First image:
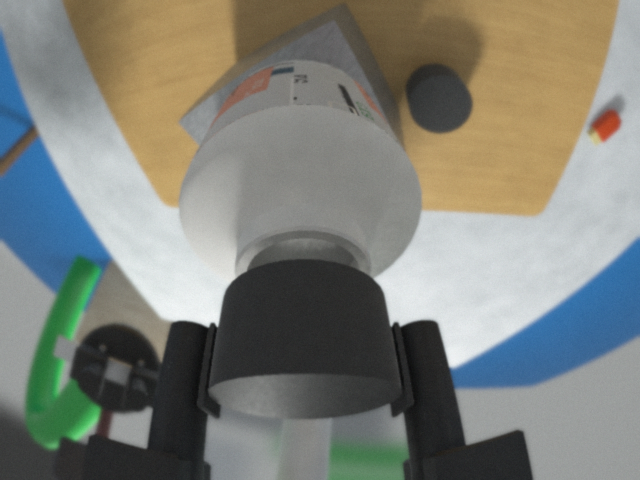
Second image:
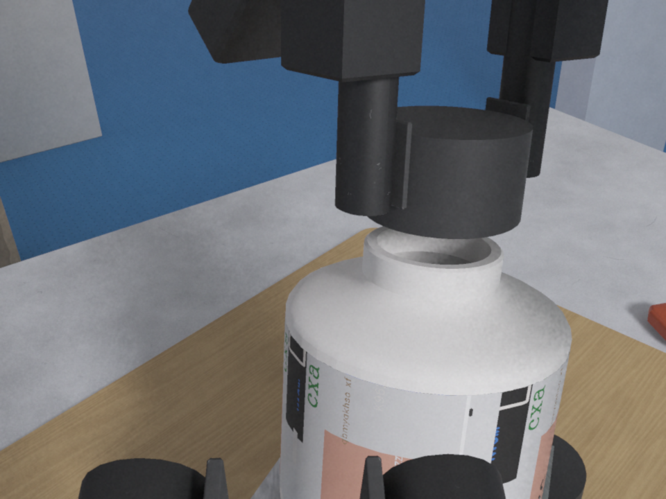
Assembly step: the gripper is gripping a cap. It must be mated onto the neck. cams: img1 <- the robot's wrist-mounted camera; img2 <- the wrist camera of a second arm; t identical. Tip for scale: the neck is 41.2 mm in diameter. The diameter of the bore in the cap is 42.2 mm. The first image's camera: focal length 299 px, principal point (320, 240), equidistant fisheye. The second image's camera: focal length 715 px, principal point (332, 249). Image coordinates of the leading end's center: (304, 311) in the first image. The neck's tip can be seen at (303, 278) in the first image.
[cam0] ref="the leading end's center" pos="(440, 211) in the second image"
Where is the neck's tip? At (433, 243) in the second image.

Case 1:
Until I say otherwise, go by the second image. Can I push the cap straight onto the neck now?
No. Shift the cap 0.9 mm left and 1.0 mm away from the camera. Then slide it straight on.
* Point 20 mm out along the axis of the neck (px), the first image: (306, 339)
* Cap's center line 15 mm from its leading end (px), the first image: (304, 360)
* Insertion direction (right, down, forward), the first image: [-0.07, -0.71, 0.70]
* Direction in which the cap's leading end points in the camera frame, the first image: [-0.04, -0.71, 0.70]
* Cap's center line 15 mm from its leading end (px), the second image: (444, 161)
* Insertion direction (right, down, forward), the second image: [-0.05, 0.93, 0.35]
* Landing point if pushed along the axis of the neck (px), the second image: (436, 245)
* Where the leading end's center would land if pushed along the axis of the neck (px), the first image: (302, 281)
